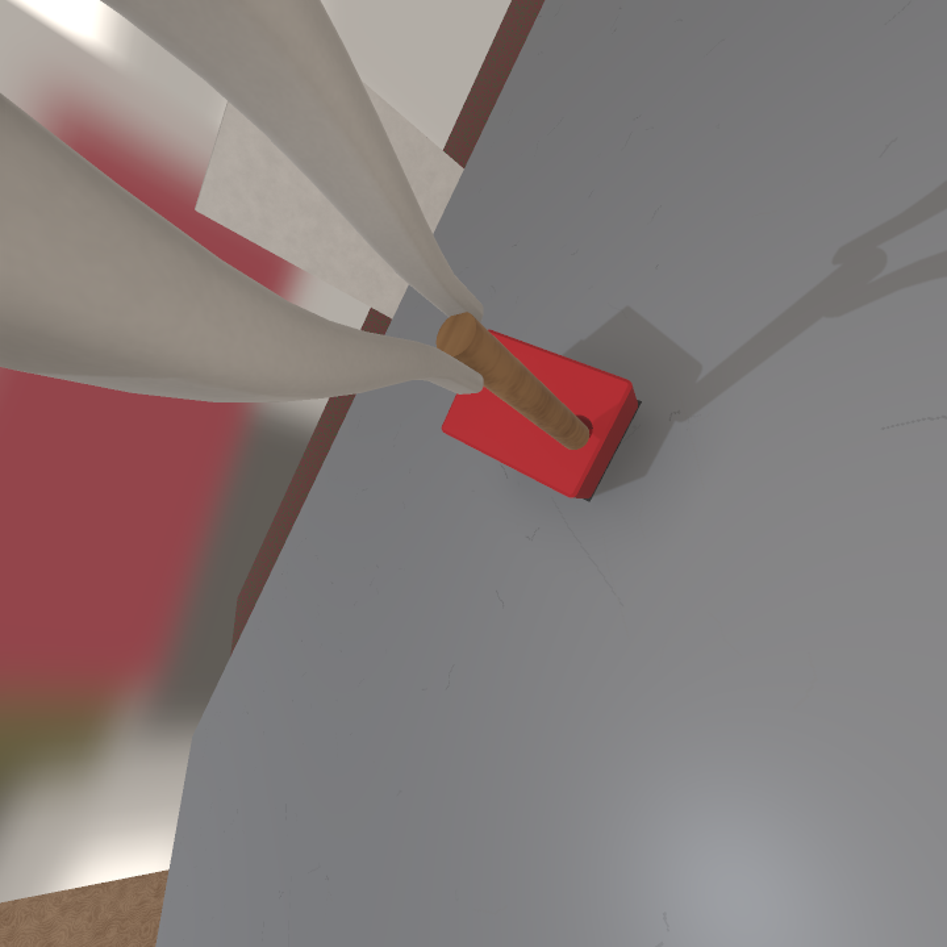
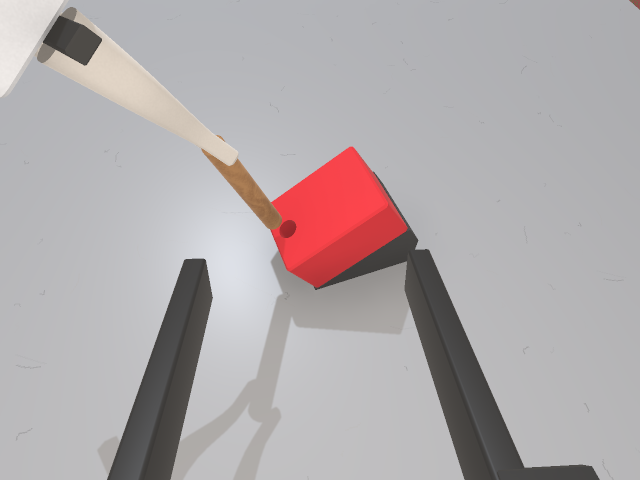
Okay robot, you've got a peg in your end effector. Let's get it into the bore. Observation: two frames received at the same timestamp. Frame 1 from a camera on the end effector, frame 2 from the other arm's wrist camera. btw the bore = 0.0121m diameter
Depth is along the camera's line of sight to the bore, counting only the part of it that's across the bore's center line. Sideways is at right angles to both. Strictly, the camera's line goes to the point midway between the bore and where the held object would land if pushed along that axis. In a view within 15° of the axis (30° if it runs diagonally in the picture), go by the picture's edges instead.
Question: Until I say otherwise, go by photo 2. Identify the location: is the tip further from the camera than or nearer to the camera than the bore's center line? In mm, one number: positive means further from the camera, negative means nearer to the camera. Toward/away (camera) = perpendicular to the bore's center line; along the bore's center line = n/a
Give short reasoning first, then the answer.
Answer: Photo 2: tip at [273, 221], bore at [287, 228]
Photo 1: tip at [575, 436], bore at [577, 429]
Let g be the gap along the axis, d the offset away from photo 2's camera, and s the offset downward in photo 2
s ≈ 1.3 mm
In photo 2 it looks 9.7 mm out along the axis: 0.63 g + 0.77 d = 9.7
In photo 1 it looks -0.9 mm out along the axis: 0.25 g - 0.61 d - 0.75 s = -0.9
Solving: g = 10.4 mm, d = 4.1 mm
=> 4.1
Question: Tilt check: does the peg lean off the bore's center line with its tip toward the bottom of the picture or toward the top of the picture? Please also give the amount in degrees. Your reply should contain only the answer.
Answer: 9 degrees down
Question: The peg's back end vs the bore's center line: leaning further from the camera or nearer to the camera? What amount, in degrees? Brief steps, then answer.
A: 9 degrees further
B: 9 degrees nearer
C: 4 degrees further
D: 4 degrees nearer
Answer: Tip at [273, 221]
50 mm back along its center line: [239, 178]
If it were straight, that would be at [221, 183]
The difference has a component of 10.1 px nearer to the camera
At about 1.34 px/mm, that's 10.1 / 1.34 = 7.5 mm
Its back end leans asin(7.5 / 50) = 9° that way, so its tip points further from the camera
=> B
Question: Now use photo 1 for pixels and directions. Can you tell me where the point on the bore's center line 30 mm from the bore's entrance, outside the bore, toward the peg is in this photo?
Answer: [560, 415]
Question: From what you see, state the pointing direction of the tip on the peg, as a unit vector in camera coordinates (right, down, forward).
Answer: [0.54, 0.22, 0.81]
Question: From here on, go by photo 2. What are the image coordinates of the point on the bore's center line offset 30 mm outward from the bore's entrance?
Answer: [260, 209]
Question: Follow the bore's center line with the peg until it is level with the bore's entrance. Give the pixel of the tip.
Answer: [282, 227]
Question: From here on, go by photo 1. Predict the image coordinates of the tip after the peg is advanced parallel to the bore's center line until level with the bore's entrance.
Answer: [580, 439]
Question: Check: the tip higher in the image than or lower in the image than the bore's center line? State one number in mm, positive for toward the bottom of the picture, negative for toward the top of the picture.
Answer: 4.2
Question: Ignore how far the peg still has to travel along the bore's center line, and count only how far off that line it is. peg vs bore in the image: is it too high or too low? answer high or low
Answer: low
